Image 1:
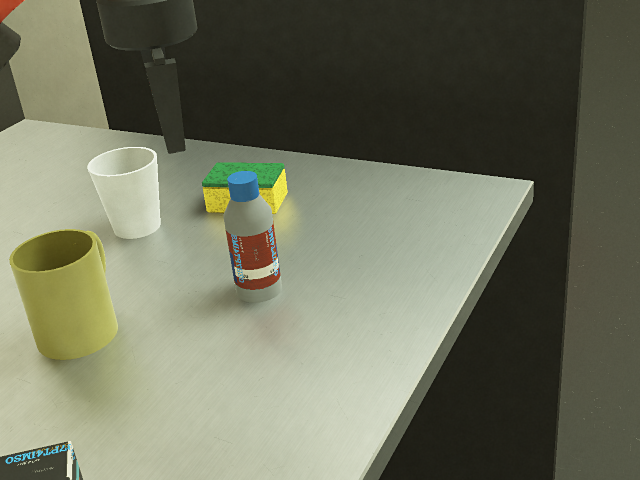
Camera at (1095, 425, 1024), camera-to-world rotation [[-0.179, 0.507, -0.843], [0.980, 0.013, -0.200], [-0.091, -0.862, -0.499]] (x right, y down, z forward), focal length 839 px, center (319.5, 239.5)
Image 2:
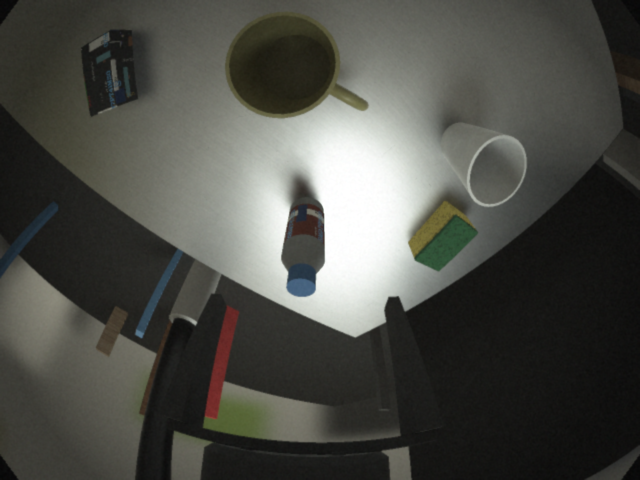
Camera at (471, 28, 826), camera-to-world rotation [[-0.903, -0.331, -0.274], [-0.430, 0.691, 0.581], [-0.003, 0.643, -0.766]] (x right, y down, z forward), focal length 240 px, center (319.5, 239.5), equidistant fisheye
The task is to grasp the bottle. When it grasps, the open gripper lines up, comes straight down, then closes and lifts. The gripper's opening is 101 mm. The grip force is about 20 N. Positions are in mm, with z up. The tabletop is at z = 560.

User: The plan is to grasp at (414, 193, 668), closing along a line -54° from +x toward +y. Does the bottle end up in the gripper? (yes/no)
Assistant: yes
